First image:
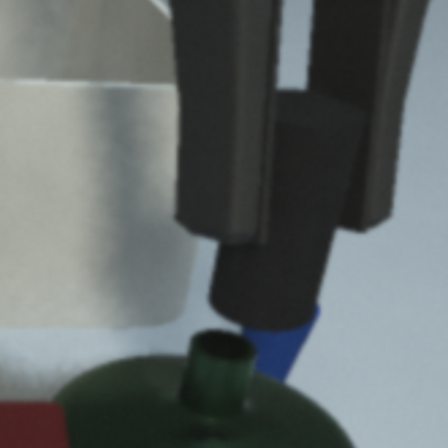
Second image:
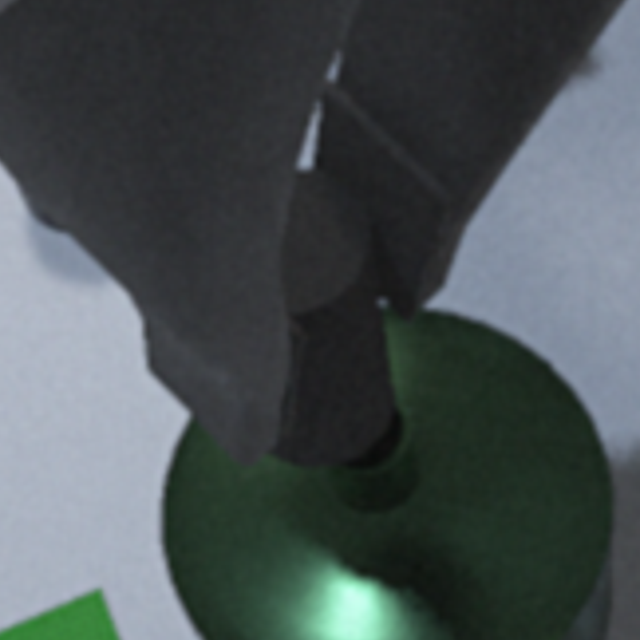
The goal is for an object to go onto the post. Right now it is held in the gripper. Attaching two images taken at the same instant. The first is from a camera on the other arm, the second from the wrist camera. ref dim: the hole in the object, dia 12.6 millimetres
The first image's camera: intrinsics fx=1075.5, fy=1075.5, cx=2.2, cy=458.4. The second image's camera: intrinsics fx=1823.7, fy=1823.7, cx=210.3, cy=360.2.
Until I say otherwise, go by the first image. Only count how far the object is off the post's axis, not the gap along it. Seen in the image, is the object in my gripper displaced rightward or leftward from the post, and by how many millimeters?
Rightward, 4.2 mm
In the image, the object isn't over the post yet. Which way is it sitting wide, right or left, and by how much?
Right, 4.2 mm
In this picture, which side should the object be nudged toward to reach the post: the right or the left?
It should be nudged toward the left.
